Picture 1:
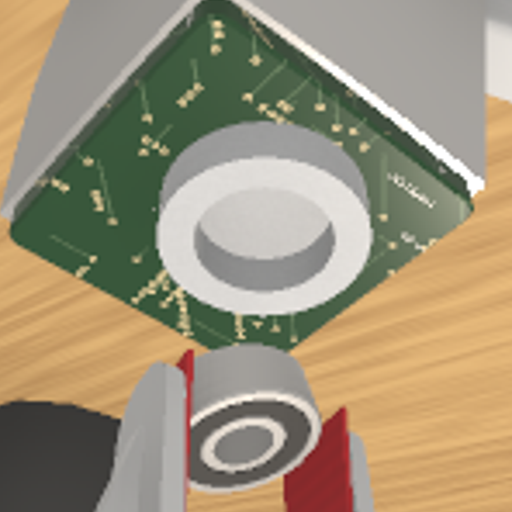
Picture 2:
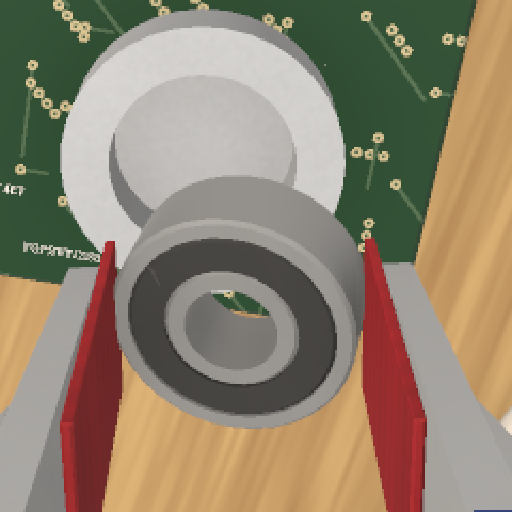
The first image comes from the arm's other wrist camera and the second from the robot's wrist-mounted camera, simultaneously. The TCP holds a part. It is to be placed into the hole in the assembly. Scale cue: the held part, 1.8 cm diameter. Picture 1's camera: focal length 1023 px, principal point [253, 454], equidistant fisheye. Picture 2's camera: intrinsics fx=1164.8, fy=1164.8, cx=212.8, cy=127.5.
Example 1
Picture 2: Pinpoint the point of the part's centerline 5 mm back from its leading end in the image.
[235, 317]

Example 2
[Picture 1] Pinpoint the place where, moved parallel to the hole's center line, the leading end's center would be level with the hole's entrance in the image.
[232, 234]

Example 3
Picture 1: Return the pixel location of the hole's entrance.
[264, 242]

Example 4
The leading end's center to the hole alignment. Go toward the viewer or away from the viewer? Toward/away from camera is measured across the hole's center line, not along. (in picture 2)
Away

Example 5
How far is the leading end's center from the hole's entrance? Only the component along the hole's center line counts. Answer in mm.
27.8 mm

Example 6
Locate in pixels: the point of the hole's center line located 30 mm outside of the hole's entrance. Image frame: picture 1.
[266, 422]

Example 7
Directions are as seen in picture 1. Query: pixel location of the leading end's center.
[229, 399]

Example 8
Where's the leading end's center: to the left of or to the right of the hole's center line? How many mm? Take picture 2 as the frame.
Right, 4.2 mm

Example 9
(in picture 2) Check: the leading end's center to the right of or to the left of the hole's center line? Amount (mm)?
Right, 4.2 mm

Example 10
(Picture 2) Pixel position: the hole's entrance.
[202, 165]

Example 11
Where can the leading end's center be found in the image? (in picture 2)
[249, 279]

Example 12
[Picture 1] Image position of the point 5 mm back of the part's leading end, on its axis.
[240, 433]

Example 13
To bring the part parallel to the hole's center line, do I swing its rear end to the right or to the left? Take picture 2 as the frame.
Right

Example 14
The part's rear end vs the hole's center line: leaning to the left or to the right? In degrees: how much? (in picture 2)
Left, 12°

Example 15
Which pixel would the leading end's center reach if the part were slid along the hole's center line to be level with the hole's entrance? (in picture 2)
[245, 156]

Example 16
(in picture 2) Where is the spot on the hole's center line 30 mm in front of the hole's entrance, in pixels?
[193, 304]

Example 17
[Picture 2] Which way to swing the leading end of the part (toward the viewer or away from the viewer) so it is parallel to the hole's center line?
Away

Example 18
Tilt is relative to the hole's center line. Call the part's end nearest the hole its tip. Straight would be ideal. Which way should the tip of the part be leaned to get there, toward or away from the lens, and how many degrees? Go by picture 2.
Away from the lens, 8°

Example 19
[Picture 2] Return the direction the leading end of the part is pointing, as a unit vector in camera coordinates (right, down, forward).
[0.23, -0.43, 0.87]
